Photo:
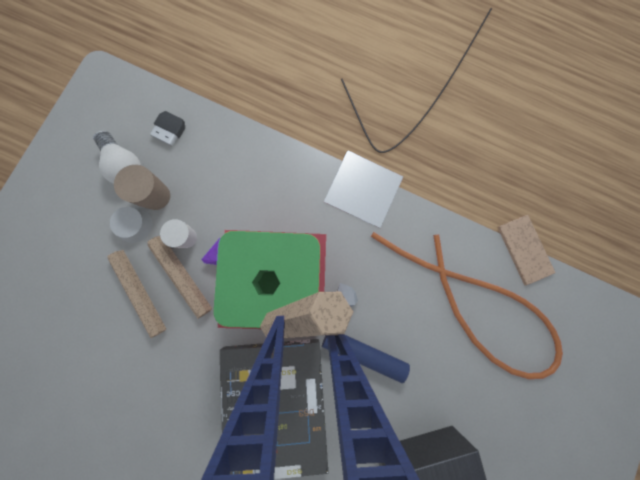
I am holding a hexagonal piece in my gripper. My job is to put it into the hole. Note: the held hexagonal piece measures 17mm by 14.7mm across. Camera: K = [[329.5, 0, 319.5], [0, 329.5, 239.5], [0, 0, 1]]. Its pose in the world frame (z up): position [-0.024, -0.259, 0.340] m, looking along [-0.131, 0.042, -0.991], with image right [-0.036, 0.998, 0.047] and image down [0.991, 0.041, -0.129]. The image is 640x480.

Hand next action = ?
Tilt the hexagonal piece's tail end 18.0° left and 9.5° down in the image, pivoting on its tip. Roll it 3.7° clockwise, as seen from its tail end. Move the hexagonal piece 8 mm left and 25 mm up in the image. Then guide it straight in.

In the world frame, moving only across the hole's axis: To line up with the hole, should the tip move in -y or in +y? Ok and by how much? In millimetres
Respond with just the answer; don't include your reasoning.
-y, 9 mm

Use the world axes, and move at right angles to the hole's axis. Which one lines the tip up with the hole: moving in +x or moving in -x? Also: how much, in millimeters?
-x, 25 mm

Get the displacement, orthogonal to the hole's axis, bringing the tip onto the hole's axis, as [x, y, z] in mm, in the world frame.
[-25.0, -8.8, 0.0]

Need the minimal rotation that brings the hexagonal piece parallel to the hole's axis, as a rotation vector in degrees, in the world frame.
[18, 10, 0]

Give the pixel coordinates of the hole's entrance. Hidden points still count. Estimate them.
(266, 282)

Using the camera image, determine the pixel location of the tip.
(274, 325)

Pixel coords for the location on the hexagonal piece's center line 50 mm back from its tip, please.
(298, 320)

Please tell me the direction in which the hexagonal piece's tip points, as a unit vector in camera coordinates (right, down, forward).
[-0.35, 0.28, 0.89]

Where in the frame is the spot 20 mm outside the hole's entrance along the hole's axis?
(262, 282)

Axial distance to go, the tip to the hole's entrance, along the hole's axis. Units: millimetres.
Can't tell exactly from nearly end-on: roughly 13 to 37 mm. A side view would help.

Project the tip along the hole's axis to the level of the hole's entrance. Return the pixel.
(277, 321)
